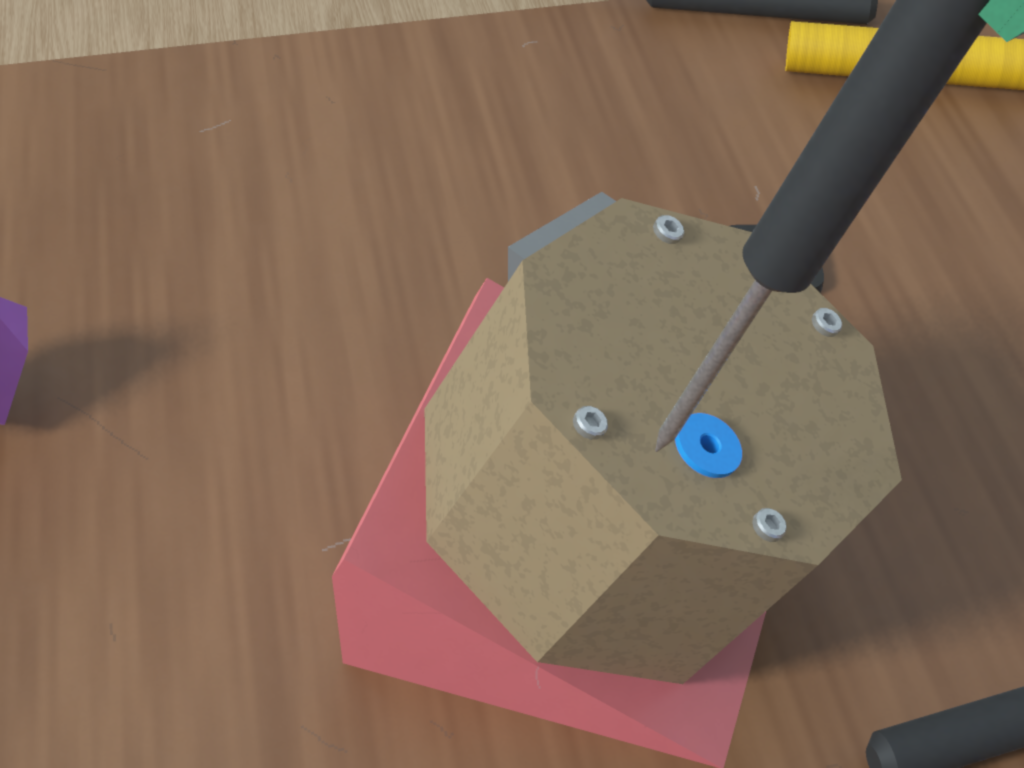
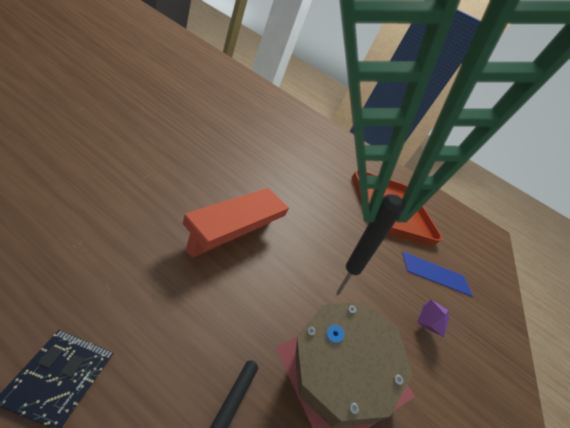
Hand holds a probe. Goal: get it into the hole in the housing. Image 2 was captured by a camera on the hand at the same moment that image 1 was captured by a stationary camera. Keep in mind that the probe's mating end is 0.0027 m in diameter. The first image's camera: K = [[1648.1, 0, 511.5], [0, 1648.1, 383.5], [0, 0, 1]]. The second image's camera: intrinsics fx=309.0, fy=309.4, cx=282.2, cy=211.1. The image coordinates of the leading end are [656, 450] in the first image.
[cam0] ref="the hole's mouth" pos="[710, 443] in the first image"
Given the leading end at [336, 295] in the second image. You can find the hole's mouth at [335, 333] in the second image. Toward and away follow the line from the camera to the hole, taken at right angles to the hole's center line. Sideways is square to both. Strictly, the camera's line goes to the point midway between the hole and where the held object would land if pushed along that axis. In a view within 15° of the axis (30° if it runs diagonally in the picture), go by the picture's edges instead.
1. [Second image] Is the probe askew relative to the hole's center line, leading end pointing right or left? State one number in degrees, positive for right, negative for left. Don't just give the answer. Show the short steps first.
Leading end at [336, 295]
50 mm back along its center line: [359, 259]
If it were straight, that would be at [349, 258]
The difference has a component of 9.8 px right
At about 1.85 px/mm, that's 9.8 / 1.85 = 5.3 mm
Its back end leans asin(5.3 / 50) = 6° that way, so its leading end points left
Final answer: -6

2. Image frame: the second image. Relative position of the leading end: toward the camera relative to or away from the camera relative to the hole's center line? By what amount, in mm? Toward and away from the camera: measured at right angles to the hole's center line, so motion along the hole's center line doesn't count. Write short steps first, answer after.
The second image: leading end at [336, 295], hole at [335, 333]
The first image: leading end at [656, 450], hole at [710, 443]
Let g be the gap along the axis, d the offset away from the second image's camera, and s the offset to the right in the second image
s ≈ -7.7 mm
In the second image it looks 22.9 mm out along the axis: 0.33 g + 0.94 d + 0.05 s = 22.9
In the first image it looks -6.2 mm out along the axis: 0.71 g - 0.58 d + 0.4 s = -6.2
Solving: g = 12.3 mm, d = 20.4 mm
Final answer: 20.4 mm away
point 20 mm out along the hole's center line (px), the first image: [773, 375]
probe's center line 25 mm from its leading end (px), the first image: [727, 341]
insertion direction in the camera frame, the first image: [-0.39, 0.55, 0.74]
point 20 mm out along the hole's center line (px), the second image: [339, 323]
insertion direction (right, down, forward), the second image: [0.00, 0.63, 0.78]
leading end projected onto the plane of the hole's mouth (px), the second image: [334, 302]
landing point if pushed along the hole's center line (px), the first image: [620, 492]

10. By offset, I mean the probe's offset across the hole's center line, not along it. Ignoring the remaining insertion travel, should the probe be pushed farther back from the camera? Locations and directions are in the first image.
Yes.
